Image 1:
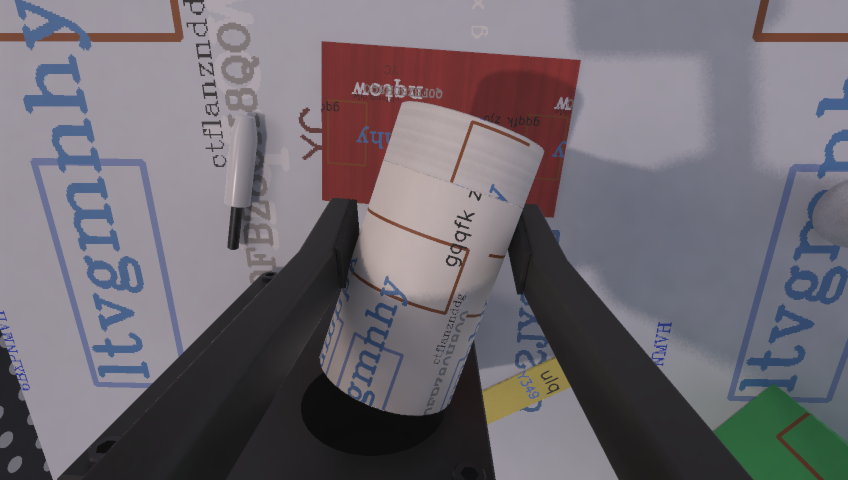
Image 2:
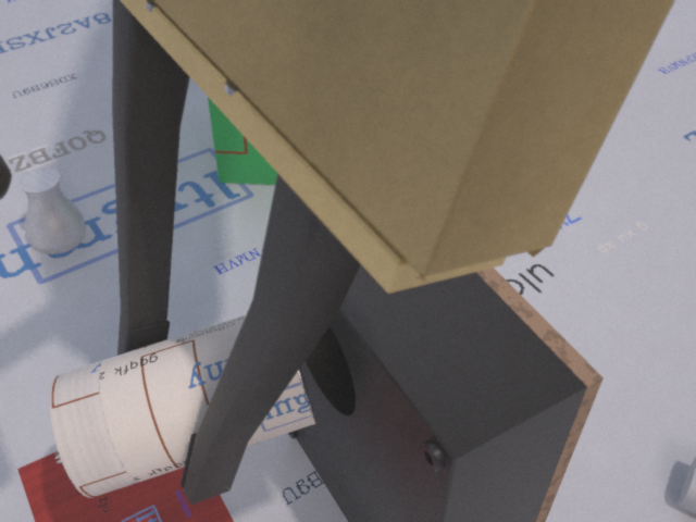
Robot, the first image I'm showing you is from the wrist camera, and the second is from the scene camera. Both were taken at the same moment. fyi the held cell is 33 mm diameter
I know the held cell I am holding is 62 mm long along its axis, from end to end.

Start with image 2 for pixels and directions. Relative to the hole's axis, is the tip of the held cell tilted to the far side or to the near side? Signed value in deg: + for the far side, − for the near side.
-16.9

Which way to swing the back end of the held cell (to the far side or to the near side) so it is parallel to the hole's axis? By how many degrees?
Near side, 16.9 degrees

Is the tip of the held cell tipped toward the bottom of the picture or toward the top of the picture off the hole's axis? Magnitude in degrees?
Down, 6.7 degrees

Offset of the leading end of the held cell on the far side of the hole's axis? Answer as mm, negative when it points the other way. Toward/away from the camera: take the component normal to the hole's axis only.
2.9
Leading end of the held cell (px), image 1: (386, 373)
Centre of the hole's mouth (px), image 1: (374, 399)
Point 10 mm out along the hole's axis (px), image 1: (376, 363)
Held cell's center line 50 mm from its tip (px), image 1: (455, 175)
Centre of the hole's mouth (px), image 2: (322, 355)
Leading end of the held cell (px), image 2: (298, 363)
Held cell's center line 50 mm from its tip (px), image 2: (115, 422)
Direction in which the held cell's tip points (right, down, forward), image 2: [0.95, -0.30, 0.07]
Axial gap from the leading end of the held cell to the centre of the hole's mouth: 6.1 mm
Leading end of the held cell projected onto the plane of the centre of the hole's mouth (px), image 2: (318, 354)
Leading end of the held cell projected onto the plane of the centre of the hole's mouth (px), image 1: (385, 394)
